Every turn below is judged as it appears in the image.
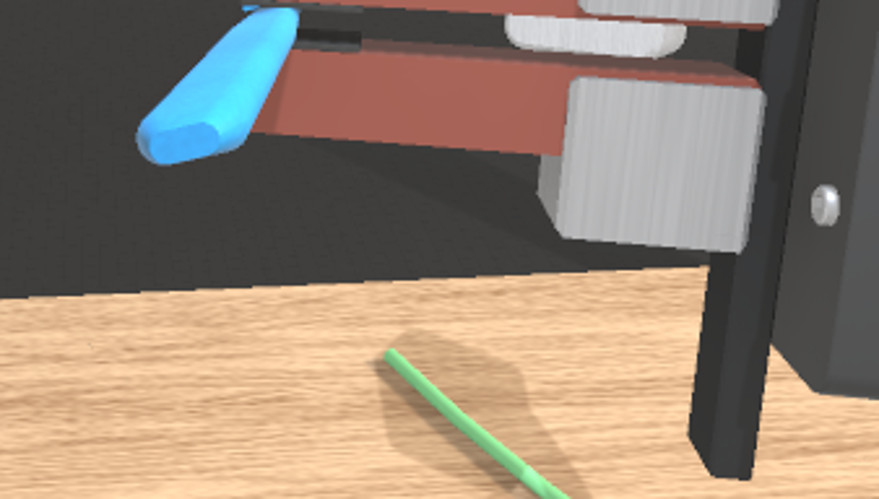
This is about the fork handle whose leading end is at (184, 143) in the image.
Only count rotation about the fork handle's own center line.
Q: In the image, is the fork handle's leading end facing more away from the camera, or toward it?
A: toward
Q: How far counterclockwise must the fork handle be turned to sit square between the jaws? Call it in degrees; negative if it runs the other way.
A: -17.6
